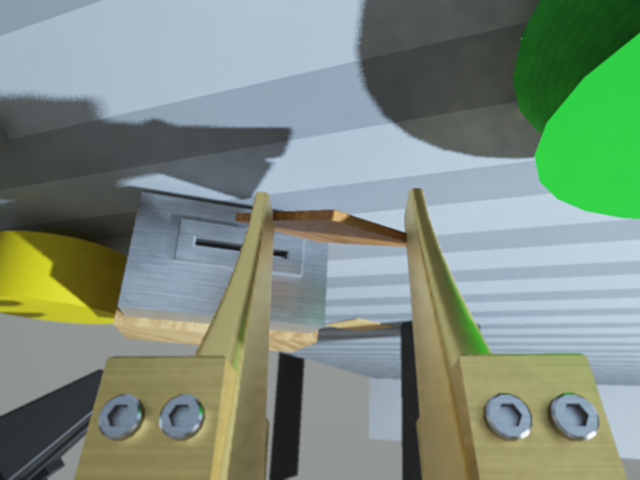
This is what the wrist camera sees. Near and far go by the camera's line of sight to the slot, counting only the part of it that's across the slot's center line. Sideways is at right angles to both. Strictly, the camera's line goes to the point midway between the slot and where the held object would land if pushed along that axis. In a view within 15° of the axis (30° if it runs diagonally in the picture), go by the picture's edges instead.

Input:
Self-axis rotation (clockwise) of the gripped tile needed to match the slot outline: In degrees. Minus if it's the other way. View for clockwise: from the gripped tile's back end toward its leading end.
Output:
0.7
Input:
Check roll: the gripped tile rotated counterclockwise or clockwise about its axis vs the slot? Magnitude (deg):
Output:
0.7° counterclockwise
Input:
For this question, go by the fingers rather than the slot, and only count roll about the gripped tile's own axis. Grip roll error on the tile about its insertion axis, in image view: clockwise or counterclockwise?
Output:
clockwise
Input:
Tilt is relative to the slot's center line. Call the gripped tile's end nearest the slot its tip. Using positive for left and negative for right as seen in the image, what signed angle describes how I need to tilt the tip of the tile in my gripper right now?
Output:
-28.2°
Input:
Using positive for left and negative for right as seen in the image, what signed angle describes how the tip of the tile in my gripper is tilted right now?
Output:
28.2°
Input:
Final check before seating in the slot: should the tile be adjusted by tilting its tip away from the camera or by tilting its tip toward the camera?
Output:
It should be adjusted by tilting its tip 7.2° toward the camera.
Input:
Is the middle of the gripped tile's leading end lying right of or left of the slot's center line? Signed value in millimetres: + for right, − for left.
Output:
7.7
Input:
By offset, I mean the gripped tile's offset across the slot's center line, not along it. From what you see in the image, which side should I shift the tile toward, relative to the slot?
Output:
The left
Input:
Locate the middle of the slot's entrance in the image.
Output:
(242, 247)
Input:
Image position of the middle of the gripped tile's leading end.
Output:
(280, 228)
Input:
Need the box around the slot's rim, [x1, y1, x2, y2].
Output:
[194, 237, 287, 257]
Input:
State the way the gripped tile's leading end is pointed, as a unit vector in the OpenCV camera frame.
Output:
[-0.63, -0.03, 0.78]
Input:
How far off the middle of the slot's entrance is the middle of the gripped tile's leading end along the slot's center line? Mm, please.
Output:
22.2 mm
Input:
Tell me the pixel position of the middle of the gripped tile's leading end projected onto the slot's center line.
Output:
(252, 224)
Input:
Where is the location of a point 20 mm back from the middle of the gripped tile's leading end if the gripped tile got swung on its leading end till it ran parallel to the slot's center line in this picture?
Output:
(297, 201)
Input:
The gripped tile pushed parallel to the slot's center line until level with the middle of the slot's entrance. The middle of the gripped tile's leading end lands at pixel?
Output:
(267, 251)
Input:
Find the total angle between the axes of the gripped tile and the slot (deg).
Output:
29.0
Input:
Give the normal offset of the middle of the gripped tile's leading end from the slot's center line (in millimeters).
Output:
8.2
